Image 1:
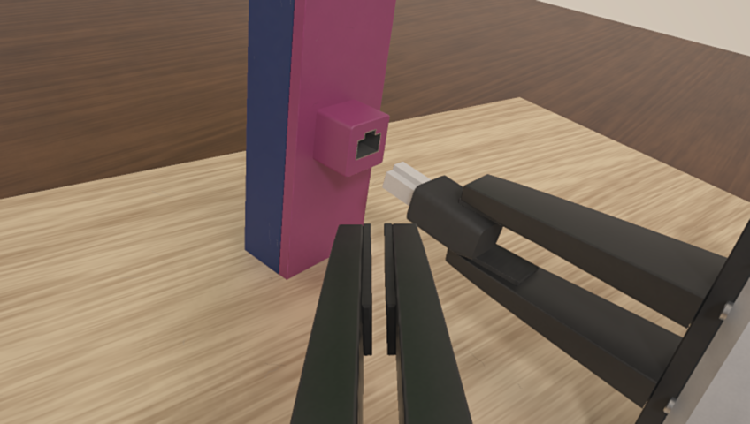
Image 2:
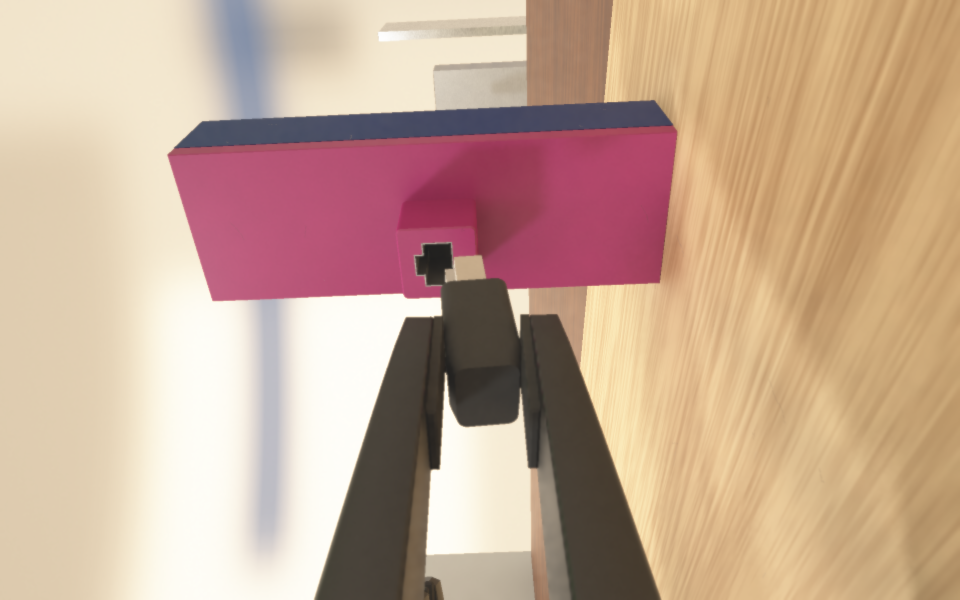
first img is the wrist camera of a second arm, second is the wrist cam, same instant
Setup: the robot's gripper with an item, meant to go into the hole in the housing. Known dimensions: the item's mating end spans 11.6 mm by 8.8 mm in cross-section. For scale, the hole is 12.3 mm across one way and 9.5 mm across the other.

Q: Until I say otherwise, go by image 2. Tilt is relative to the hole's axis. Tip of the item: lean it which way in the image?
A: Right
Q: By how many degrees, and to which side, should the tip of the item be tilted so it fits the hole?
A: 5° to the right
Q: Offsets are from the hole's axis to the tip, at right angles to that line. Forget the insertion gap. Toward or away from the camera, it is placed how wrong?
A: Too much toward the camera
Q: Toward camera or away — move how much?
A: 3.8 mm away from the camera.
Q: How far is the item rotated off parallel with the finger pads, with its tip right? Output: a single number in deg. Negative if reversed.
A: -5
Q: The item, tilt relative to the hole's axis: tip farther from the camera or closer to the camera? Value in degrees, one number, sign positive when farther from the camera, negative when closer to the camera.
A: -2
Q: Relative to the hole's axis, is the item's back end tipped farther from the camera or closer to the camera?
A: farther
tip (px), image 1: [394, 175]
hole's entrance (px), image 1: [368, 146]
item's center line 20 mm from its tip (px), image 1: [436, 203]
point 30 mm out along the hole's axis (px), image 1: [434, 179]
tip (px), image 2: [468, 276]
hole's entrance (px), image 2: [438, 264]
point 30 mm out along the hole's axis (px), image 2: [432, 331]
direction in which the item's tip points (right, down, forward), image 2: [-0.10, -0.57, 0.82]
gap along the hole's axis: 11.5 mm
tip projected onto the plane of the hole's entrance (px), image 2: [468, 253]
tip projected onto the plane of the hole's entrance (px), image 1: [370, 163]
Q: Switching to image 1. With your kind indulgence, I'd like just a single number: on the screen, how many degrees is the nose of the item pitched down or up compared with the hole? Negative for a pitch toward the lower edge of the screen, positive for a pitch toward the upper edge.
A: +6°
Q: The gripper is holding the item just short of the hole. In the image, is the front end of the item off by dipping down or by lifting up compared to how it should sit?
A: up
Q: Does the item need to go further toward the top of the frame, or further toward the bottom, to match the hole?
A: Further toward the top
